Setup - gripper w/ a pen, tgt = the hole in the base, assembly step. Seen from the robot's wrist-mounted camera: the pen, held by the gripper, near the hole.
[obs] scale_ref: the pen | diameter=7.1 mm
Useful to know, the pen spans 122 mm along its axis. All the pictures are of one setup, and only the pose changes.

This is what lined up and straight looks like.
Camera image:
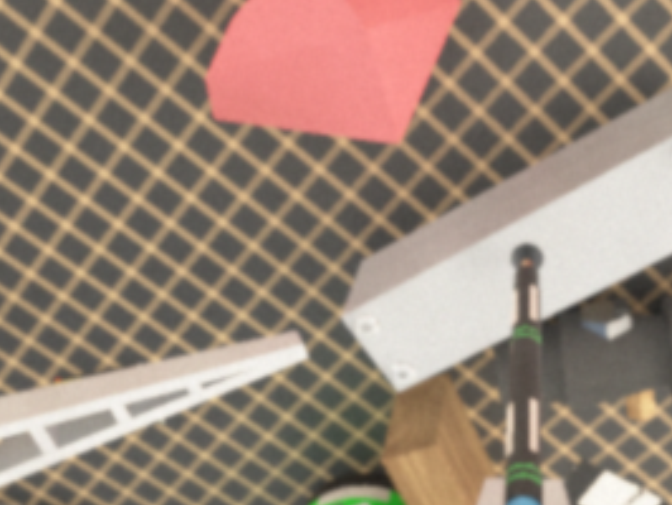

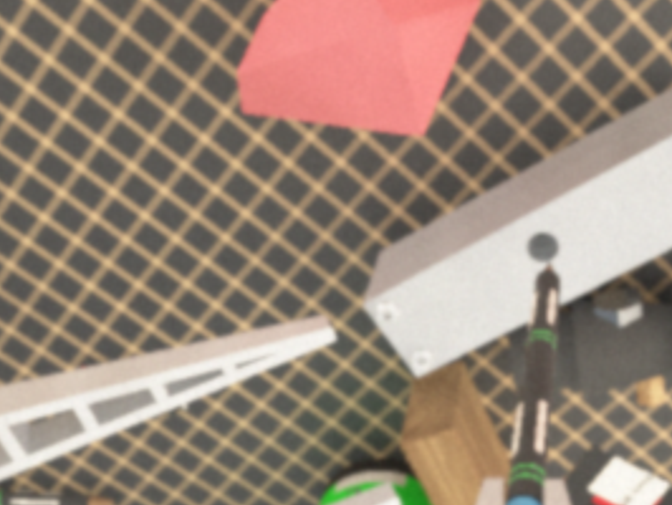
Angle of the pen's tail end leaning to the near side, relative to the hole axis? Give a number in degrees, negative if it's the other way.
1

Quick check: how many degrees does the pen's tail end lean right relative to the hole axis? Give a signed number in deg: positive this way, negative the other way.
-3

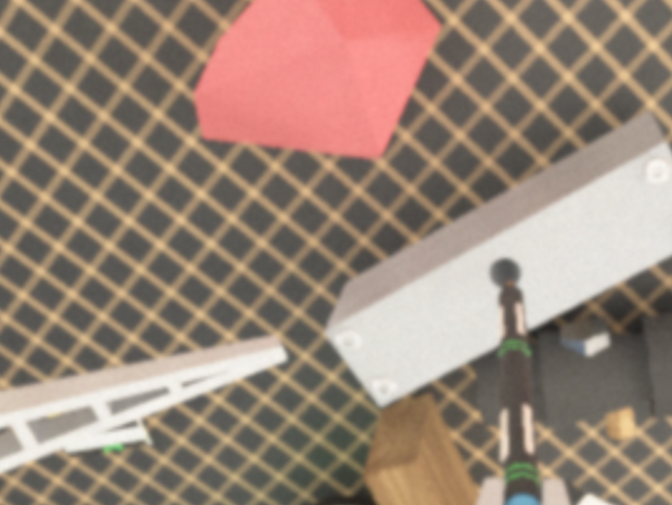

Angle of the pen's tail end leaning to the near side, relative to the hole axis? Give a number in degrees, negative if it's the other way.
0

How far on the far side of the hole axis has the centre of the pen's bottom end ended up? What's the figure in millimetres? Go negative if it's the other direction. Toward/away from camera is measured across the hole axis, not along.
0.1

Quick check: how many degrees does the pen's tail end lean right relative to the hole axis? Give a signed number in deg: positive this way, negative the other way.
2

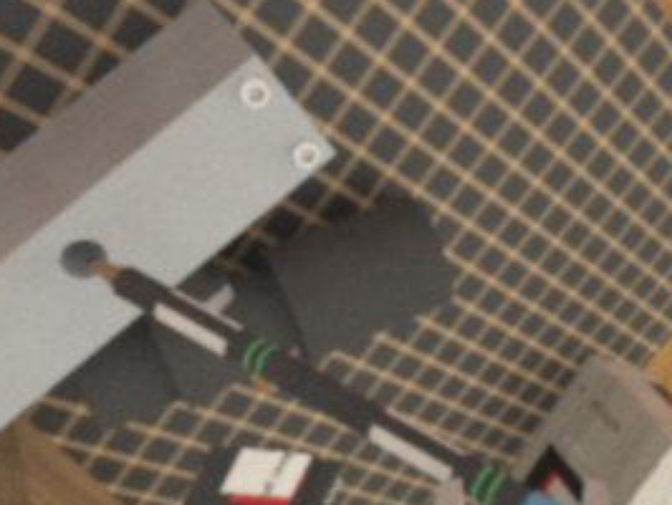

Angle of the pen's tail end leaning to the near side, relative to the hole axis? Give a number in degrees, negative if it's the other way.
-12

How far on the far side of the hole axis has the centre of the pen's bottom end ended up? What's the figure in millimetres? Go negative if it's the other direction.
-1.9

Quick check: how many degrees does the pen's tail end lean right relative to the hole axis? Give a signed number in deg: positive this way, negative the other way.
30

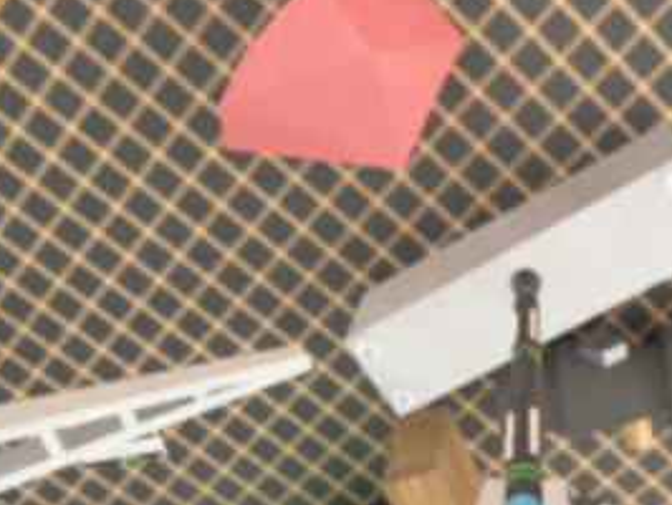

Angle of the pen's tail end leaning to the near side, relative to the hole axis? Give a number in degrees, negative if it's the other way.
0

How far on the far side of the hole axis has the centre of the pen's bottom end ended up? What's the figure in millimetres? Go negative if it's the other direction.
-0.3

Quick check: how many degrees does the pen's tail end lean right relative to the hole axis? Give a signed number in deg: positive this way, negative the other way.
0

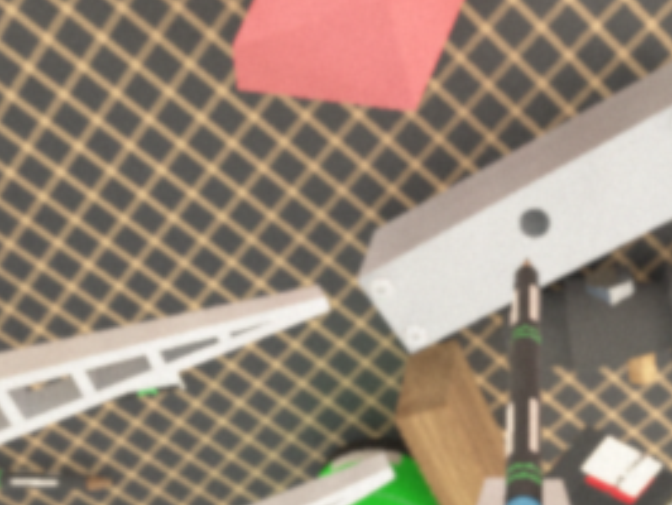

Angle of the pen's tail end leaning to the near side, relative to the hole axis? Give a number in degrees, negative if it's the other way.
0

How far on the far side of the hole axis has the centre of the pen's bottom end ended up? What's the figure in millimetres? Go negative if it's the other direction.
3.2

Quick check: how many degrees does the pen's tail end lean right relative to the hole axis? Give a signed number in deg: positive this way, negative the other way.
0
